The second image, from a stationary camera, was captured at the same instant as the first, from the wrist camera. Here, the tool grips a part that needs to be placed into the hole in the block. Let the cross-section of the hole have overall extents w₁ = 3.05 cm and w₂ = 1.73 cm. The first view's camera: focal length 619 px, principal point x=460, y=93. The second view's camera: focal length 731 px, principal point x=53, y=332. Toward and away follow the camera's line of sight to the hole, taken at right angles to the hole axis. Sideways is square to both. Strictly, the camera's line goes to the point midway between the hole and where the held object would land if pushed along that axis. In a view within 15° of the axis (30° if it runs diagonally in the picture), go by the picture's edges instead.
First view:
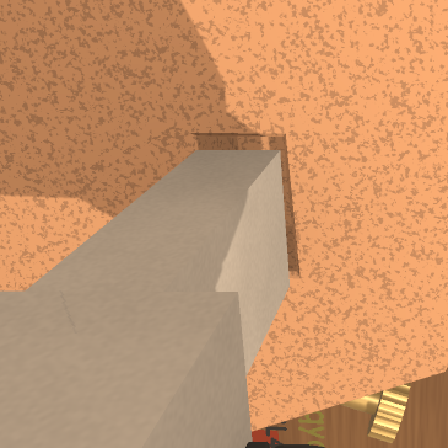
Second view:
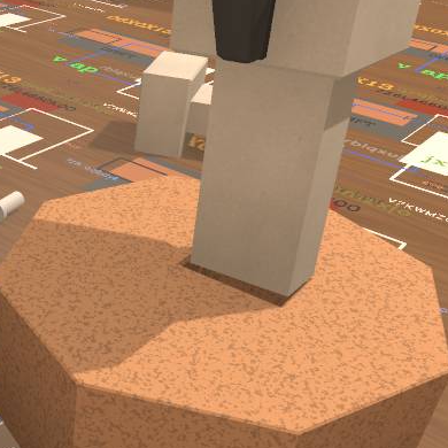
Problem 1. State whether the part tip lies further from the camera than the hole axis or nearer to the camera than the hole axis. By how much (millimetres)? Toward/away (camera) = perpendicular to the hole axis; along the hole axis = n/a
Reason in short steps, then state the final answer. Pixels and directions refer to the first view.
The first view: tip at x=244, y=219, hole at x=246, y=208
The second view: tip at x=250, y=268, hole at x=244, y=271
Let g be the gap along the axis, d the offset away from the first view's camera, and s the offset to the right in the first view
s ≈ 1.1 mm
In the first view it looks 2.0 mm out along the axis: 0.58 g + 0.81 d - 0.01 s = 2.0
In the second view it looks 1.0 mm out along the axis: 0.86 g - 0.44 d + 0.25 s = 1.0
Solving: g = 1.5 mm, d = 1.4 mm
Final answer: Further, 1.4 mm

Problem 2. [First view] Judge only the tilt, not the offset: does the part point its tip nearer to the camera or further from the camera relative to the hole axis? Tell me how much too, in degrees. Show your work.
If it were straight, the part would be seen about 36° from end-on
It's seen about 31° from end-on
Its back end leans 36 - 31 = 5° nearer to the camera, so its tip points further from the camera
Final answer: Further, 5°

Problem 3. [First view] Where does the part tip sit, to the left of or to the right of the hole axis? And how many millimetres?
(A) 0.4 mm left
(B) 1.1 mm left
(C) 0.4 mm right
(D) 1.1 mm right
D
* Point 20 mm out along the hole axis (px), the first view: x=202, y=265
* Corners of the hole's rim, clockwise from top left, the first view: x=193, y=137, x=281, y=138, x=295, y=274, x=214, y=272
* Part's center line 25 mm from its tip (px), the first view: x=192, y=289
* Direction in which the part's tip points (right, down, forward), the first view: [0.00, -0.25, 0.97]
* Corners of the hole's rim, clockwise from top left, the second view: x=181, y=263, x=212, y=241, x=308, y=278, x=280, y=305
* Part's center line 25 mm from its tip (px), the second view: x=266, y=183
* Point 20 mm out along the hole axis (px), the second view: x=258, y=207
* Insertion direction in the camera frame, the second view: [-0.03, 0.80, 0.60]
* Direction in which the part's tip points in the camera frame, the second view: [-0.02, 0.85, 0.53]
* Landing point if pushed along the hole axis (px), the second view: x=249, y=273
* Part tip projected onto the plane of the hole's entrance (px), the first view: x=247, y=216

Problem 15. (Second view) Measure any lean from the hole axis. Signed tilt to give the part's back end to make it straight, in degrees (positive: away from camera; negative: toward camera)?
-4°

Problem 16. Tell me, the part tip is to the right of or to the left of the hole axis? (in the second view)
Right
